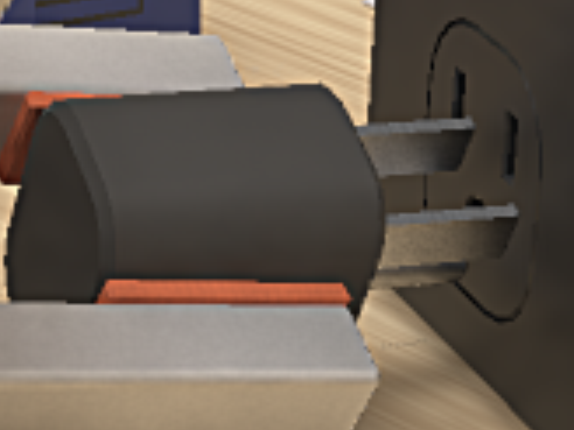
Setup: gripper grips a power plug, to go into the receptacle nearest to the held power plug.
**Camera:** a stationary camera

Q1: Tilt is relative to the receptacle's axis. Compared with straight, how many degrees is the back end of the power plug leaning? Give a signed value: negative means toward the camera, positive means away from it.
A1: -2°
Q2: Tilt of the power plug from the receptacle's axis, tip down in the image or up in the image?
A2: Down
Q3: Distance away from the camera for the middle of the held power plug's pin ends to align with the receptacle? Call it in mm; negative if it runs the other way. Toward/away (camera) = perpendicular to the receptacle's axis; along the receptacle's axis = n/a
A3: 1
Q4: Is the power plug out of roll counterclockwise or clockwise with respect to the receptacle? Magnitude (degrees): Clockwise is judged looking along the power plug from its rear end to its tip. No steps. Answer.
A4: Clockwise, 23°
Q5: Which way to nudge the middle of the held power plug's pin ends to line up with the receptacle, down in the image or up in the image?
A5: Up
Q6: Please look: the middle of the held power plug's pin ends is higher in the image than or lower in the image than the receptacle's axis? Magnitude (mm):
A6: Lower, 5 mm
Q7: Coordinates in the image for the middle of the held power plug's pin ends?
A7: (475, 221)
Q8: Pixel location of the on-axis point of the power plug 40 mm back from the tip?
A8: (119, 250)
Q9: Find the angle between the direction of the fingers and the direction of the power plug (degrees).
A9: 8°
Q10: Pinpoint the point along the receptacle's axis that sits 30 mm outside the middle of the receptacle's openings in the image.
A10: (214, 202)
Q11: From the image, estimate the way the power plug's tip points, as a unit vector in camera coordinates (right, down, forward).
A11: [0.91, -0.10, 0.40]
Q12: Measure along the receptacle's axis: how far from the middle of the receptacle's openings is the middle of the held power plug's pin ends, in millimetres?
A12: 2 mm
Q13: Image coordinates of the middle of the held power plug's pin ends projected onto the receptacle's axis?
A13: (465, 172)
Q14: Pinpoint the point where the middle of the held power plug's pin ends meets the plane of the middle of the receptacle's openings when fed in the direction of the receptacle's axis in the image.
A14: (489, 219)
